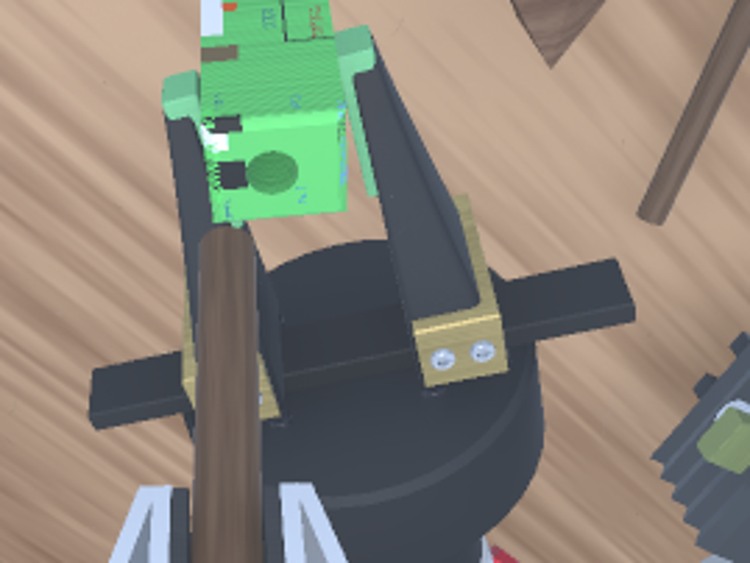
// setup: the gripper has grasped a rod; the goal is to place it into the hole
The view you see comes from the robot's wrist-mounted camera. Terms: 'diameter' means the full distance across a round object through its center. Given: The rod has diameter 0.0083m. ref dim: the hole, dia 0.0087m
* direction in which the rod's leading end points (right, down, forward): [0.00, -0.74, 0.67]
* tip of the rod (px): (227, 248)
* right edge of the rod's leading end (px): (255, 247)
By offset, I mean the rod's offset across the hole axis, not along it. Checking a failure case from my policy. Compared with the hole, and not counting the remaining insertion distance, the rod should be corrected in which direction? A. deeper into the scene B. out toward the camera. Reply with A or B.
A
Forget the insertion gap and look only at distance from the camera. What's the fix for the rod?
Move it away from the camera.
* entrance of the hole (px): (272, 173)
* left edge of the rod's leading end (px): (199, 249)
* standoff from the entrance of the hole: 21.8 mm
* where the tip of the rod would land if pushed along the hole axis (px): (225, 158)
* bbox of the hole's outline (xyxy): [245, 151, 298, 194]
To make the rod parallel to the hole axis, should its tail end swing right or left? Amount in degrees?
1 degree right
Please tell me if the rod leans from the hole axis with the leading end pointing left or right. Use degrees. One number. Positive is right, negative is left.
1
